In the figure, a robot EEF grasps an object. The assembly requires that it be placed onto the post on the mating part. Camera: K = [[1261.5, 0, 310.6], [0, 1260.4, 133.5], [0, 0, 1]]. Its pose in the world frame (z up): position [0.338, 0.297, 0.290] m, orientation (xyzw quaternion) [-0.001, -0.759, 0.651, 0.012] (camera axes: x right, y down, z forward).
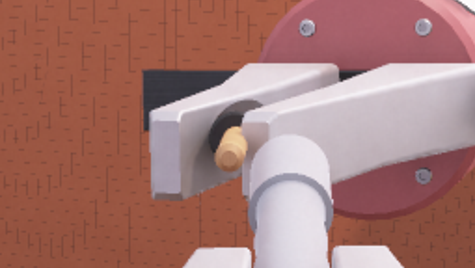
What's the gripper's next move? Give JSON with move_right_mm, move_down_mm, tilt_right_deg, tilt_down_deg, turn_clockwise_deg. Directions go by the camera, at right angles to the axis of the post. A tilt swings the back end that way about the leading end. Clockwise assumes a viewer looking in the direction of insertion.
{"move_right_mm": -10.5, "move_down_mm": 0.3, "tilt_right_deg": 0, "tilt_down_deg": -12, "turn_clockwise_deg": 0}
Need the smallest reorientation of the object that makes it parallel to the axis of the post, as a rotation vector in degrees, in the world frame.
[12, 0, 0]
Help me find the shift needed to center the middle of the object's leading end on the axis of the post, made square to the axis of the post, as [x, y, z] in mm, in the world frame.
[10.5, 0.0, -0.4]
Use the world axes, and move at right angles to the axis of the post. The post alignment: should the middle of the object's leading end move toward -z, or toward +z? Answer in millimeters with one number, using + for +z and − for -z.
-0.4
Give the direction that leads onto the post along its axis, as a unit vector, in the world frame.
[0.00, -1.00, -0.05]
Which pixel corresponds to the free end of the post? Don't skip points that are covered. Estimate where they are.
(229, 158)
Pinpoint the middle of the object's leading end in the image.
(289, 171)
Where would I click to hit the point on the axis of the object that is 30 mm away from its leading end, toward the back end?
(291, 245)
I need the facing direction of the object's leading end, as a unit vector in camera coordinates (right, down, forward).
[-0.02, -0.31, 0.95]
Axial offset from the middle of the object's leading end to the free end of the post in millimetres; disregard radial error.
Can't tell exactly from nearly end-on: about 4 to 27 mm. A side view would help.
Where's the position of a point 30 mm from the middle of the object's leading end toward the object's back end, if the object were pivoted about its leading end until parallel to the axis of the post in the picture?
(290, 201)
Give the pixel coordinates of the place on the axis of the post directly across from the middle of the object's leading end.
(223, 172)
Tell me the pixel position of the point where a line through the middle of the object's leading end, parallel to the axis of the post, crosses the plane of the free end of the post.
(289, 156)
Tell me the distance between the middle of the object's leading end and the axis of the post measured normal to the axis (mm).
10.5 mm
